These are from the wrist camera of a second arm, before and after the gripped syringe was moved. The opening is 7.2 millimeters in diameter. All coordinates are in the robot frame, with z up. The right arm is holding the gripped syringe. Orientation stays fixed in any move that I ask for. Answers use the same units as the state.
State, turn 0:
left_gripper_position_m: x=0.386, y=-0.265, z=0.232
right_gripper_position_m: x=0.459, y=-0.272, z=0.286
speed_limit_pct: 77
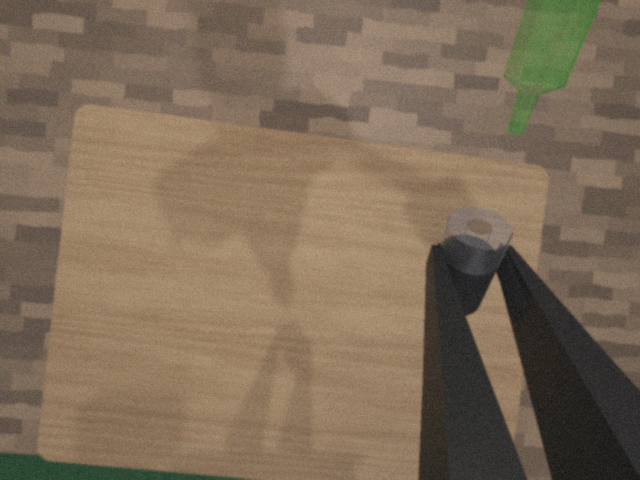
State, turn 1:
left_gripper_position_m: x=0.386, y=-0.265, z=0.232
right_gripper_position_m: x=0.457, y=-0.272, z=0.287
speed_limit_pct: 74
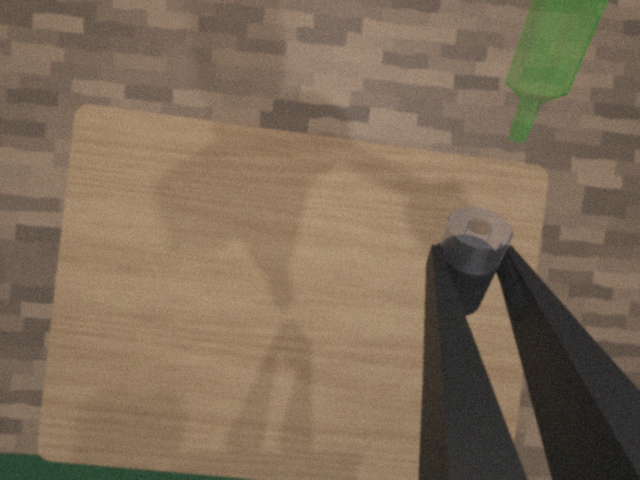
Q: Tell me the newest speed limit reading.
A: 74%
